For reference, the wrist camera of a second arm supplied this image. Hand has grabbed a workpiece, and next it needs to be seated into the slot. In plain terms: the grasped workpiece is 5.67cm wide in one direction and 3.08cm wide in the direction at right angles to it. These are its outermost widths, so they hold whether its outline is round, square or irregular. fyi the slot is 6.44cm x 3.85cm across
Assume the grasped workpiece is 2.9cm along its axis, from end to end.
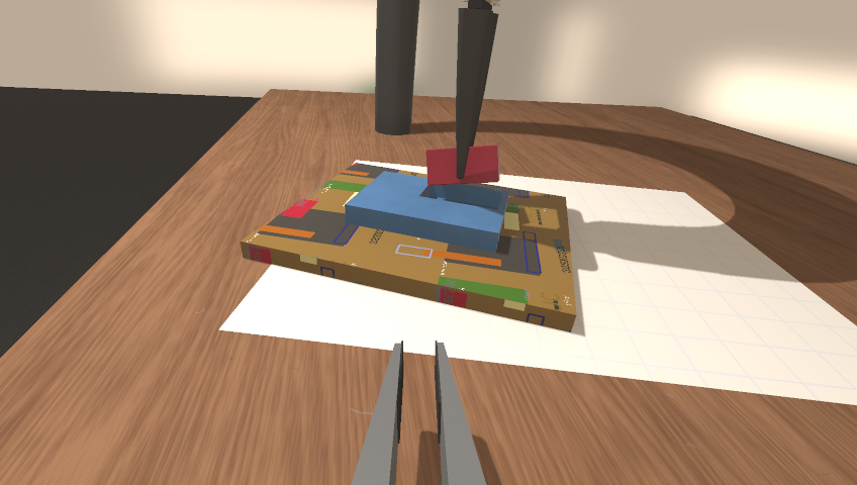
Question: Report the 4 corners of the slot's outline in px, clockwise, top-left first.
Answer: (431, 180), (502, 192), (497, 209), (419, 196)
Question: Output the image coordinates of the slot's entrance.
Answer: (462, 194)
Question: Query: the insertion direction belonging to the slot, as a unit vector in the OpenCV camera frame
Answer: [-0.07, 0.87, 0.49]
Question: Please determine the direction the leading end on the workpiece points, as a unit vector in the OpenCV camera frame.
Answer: [0.06, 0.98, 0.17]
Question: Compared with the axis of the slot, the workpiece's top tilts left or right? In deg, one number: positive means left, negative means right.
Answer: 9
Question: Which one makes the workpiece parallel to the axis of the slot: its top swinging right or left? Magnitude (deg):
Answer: 9 degrees right
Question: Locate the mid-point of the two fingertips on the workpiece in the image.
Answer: (463, 170)
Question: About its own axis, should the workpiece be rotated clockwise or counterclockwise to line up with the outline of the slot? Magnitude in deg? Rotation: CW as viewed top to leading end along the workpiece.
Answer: 3 degrees clockwise
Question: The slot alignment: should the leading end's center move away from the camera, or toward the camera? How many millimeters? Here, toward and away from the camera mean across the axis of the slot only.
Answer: Hard to tell from this view: somewhere between 7.0 mm toward and 3.0 mm away. A closer look or another angle would help.
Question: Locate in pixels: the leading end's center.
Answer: (464, 183)
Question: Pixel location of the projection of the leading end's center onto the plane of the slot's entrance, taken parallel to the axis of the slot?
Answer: (463, 193)
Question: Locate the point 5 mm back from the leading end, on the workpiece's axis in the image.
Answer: (464, 177)
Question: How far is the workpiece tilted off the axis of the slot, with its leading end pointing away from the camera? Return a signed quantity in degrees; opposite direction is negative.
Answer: -18
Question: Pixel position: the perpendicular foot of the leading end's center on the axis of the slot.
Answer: (463, 183)
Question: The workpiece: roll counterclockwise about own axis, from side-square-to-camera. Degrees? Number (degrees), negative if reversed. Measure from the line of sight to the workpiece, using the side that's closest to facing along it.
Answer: -7
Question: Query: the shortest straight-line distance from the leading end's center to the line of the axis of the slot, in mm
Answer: 1.5
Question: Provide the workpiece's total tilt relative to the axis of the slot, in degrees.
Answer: 21
